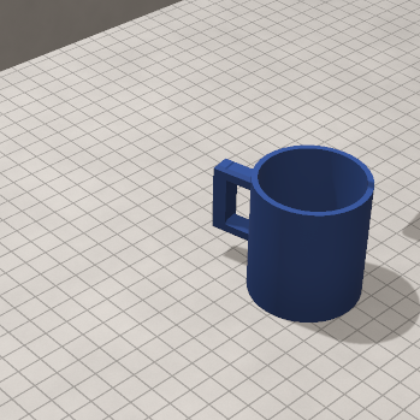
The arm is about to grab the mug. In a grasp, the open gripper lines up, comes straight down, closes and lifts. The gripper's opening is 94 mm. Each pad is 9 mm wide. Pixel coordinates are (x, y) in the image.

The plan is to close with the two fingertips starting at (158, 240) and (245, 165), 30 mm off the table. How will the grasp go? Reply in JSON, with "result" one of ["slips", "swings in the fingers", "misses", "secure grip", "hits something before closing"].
{"result": "misses"}
